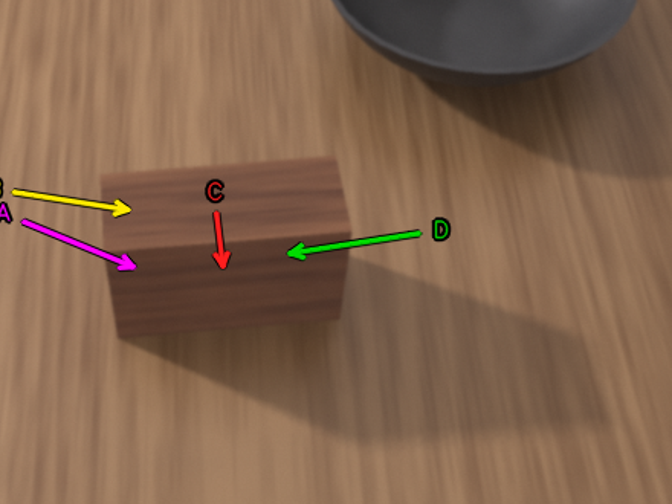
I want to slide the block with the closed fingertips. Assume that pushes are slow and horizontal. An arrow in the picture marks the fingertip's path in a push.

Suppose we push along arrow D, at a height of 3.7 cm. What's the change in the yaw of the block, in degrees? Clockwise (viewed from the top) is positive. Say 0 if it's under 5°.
7
